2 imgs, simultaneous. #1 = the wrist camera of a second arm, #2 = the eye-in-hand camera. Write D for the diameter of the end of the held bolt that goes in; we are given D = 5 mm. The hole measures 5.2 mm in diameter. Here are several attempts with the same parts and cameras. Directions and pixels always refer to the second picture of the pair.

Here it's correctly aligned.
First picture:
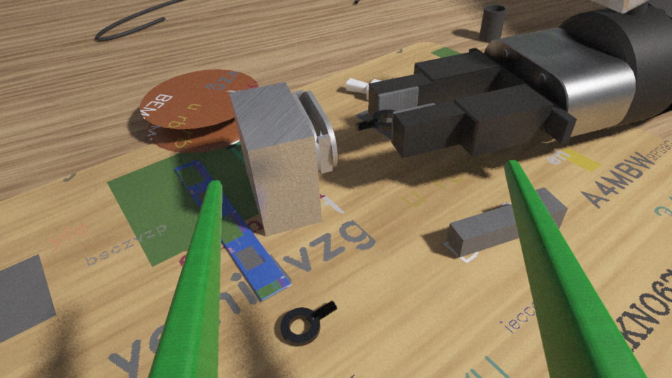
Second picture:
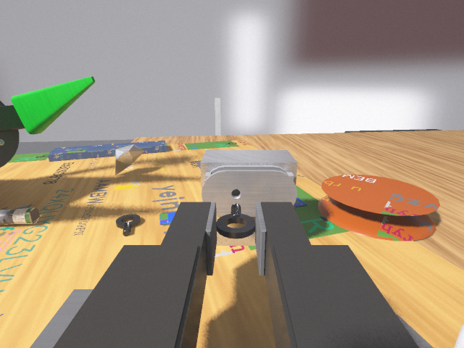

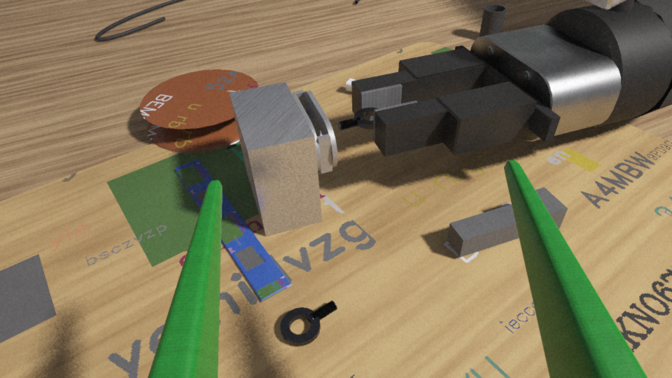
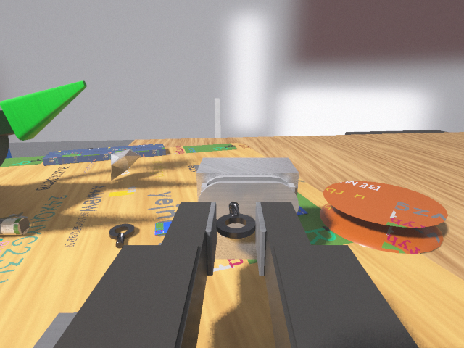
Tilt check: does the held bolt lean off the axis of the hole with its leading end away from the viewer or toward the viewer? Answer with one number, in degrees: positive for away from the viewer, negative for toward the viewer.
0.2
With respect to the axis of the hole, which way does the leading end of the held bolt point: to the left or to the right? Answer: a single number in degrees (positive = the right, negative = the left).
-3.4
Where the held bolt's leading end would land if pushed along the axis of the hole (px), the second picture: (233, 201)
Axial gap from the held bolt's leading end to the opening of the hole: 7.6 mm

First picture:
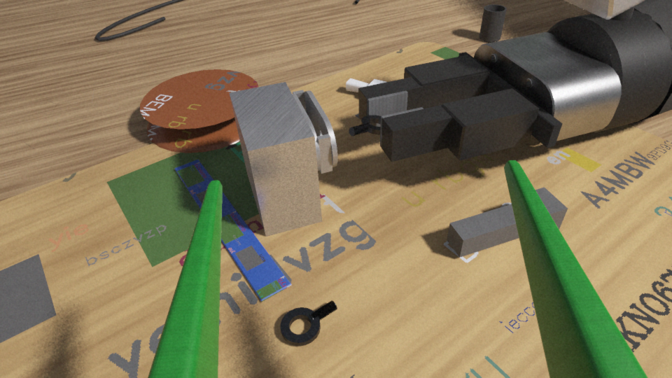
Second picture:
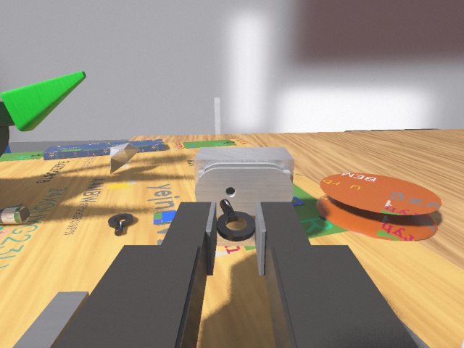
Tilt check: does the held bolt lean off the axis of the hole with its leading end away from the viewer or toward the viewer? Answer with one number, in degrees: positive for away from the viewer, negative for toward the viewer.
-9.4
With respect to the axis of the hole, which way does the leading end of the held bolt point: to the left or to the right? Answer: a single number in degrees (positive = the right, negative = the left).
-19.9
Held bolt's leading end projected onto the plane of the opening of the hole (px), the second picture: (225, 192)
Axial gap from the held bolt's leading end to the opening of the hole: 13.6 mm

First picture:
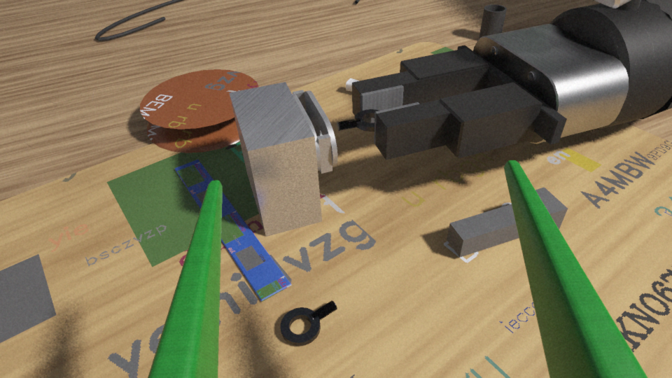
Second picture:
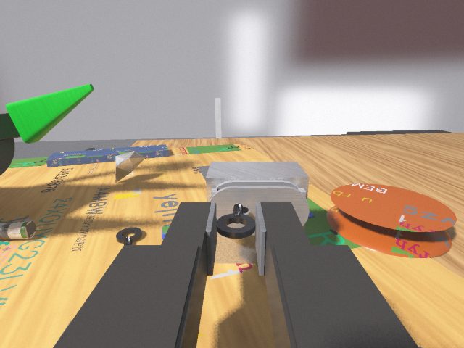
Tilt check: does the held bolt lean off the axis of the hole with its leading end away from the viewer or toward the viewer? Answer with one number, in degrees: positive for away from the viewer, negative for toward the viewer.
0.3
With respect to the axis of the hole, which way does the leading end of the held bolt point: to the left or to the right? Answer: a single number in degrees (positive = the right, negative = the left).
4.0
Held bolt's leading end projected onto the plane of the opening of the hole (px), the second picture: (238, 202)
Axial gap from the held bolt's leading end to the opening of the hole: 5.9 mm
